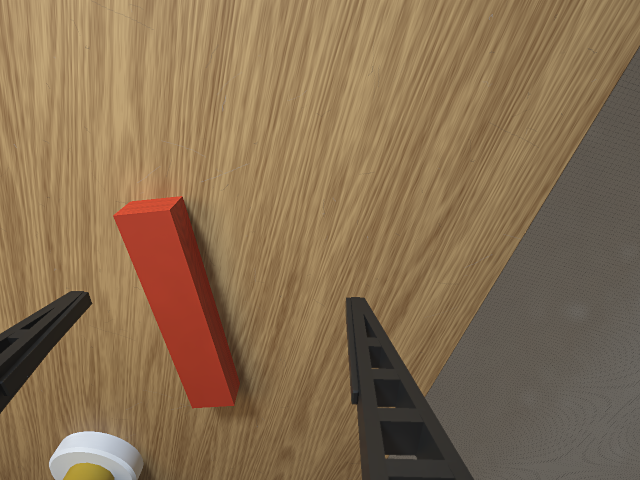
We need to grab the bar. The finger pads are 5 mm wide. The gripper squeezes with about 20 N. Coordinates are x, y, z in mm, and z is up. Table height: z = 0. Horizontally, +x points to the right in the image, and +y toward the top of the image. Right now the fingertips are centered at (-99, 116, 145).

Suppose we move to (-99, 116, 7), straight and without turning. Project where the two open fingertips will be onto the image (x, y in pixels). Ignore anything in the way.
(207, 170) and (336, 172)

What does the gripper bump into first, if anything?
Nothing
